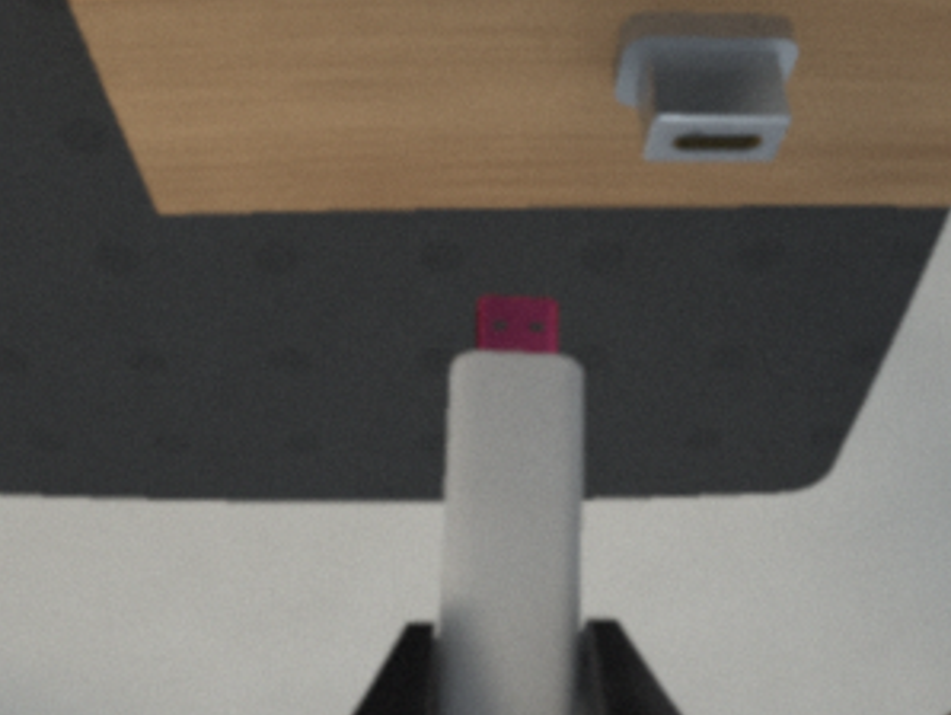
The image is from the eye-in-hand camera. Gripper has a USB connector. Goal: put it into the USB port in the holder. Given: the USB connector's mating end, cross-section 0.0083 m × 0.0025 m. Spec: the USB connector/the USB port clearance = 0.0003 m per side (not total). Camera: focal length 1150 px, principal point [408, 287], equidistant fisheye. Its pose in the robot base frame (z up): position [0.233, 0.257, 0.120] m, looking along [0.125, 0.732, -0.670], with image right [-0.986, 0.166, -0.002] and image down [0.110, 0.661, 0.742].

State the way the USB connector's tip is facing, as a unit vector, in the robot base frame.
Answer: [-0.10, -0.27, -0.96]
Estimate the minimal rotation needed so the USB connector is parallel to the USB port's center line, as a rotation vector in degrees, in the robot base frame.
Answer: [-1, -3, 1]
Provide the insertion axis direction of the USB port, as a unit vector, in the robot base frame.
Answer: [-0.04, -0.28, -0.96]
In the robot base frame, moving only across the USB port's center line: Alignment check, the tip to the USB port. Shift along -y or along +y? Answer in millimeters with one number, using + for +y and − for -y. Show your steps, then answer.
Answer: Move right ≈ 21.0 mm, along [-1.00, -0.03, 0.05]
Move farther from the camera ≈ -11.0 mm, along [-0.05, 0.96, -0.28]
y: 21.0 × -0.03 + -11.0 × 0.96 = -11.2 mm
Answer: -11.2
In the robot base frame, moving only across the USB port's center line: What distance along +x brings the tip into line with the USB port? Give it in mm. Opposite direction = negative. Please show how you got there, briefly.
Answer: Move right ≈ 21.0 mm, along [-1.00, -0.03, 0.05]
Move farther from the camera ≈ -11.0 mm, along [-0.05, 0.96, -0.28]
x: 21.0 × -1.0 + -11.0 × -0.05 = -20.4 mm
Answer: -20.4
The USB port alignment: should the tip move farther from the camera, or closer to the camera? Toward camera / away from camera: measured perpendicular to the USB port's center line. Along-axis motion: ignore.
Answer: closer
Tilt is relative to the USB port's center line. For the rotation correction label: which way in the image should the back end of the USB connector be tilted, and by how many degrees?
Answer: Right, 3°
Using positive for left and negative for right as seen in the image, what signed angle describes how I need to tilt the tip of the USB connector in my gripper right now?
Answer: 3°
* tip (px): [517, 301]
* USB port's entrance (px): [717, 141]
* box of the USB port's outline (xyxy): [671, 132, 762, 150]
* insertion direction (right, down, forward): [-0.01, -0.90, 0.43]
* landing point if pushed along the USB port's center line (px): [513, 218]
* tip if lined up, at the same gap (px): [731, 230]
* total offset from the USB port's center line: 23.7 mm
